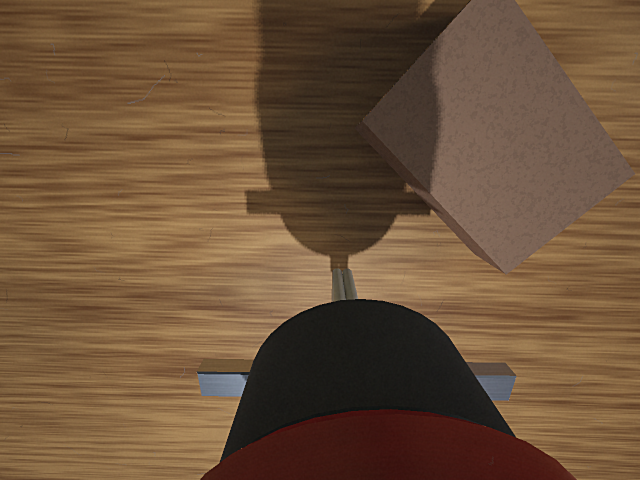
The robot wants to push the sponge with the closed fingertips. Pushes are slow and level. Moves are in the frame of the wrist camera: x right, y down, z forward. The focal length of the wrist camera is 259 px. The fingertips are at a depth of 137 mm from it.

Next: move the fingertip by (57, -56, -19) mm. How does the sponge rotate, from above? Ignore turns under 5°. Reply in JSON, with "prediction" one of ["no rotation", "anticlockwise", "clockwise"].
{"prediction": "no rotation"}

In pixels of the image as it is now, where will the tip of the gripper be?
(470, 168)

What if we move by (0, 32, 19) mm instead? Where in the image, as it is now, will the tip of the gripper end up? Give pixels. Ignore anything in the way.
(338, 333)
